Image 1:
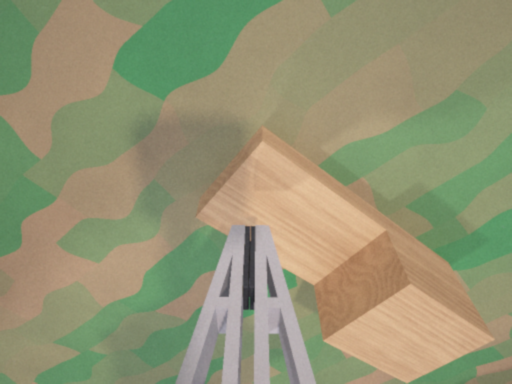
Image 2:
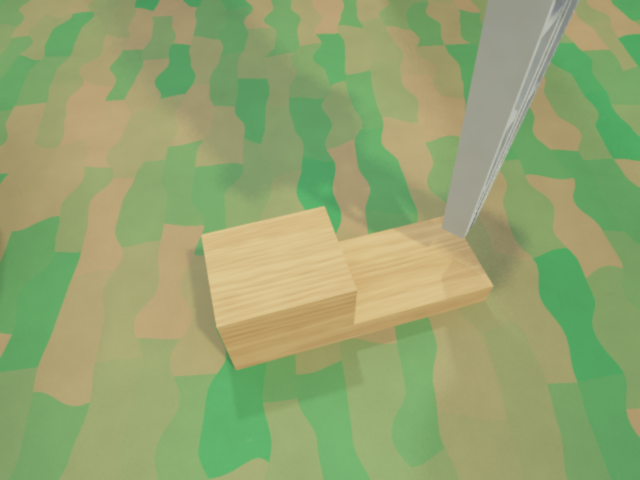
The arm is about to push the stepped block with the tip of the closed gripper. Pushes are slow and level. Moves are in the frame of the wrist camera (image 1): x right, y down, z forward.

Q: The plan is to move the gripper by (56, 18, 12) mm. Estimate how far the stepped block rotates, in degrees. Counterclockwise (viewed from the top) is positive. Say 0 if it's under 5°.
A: -13
